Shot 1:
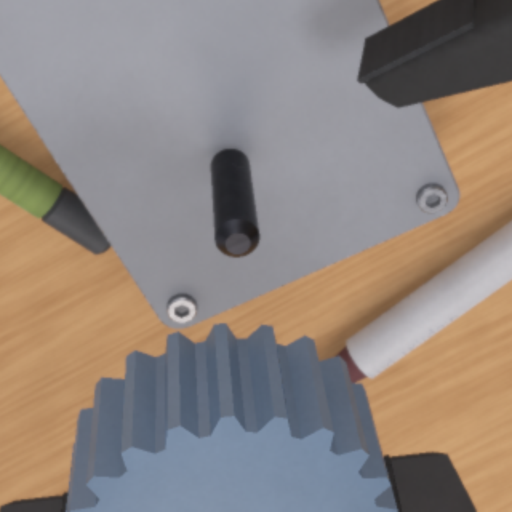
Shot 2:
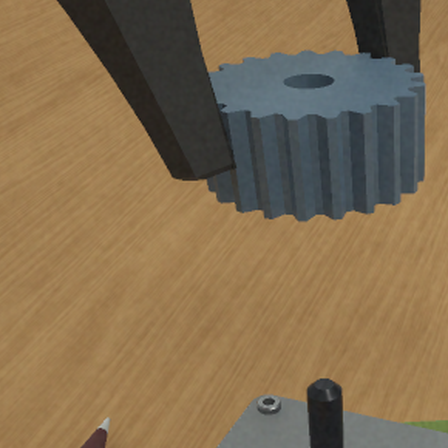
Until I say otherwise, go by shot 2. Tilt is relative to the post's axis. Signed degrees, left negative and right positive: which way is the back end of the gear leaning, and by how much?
-2°

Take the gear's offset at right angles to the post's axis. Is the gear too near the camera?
No

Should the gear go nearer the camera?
Yes

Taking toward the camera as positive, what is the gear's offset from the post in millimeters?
-4.7 mm
